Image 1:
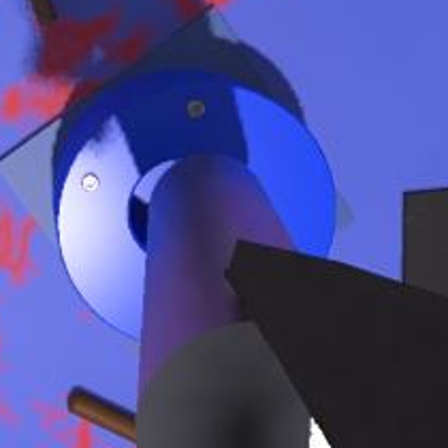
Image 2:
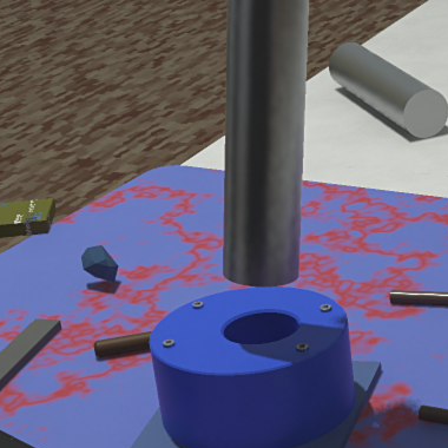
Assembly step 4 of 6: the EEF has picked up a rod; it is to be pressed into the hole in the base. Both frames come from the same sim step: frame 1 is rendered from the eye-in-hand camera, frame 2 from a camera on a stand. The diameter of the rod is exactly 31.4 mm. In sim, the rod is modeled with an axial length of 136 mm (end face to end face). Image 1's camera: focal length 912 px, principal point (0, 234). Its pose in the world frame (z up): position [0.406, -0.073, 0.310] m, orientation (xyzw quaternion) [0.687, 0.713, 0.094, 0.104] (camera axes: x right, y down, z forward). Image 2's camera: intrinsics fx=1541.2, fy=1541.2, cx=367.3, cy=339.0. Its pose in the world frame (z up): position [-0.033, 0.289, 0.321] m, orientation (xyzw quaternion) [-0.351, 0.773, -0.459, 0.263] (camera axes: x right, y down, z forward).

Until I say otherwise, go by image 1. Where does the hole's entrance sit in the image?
(183, 211)

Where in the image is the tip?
(207, 210)

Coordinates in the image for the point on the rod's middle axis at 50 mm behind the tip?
(218, 259)

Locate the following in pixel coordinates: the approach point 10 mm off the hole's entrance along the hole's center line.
(189, 220)

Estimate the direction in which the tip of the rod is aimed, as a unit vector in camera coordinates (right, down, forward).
[0.17, -0.24, 0.96]

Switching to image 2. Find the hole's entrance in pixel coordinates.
(260, 326)

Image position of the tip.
(260, 273)

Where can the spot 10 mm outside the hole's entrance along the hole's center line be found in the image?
(258, 305)

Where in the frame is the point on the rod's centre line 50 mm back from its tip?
(264, 156)

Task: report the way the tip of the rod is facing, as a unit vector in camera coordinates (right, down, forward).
[-0.05, 0.93, 0.38]

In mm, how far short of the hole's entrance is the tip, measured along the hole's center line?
26.9 mm

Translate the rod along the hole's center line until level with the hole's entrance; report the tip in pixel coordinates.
(268, 332)

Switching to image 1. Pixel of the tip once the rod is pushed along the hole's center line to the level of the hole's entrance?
(189, 188)

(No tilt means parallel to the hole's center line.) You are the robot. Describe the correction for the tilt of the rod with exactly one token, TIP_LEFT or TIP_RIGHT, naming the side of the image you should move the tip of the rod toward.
TIP_LEFT

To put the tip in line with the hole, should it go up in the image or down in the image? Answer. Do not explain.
down

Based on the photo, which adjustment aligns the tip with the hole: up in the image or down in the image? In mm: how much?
down, 7.2 mm

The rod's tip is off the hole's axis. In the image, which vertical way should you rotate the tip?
Up

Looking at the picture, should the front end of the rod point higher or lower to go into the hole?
higher

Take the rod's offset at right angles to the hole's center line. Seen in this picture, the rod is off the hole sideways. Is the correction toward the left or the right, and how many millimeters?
Toward the left, 1.4 mm

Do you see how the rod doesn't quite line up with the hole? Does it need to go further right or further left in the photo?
It needs to go further left.
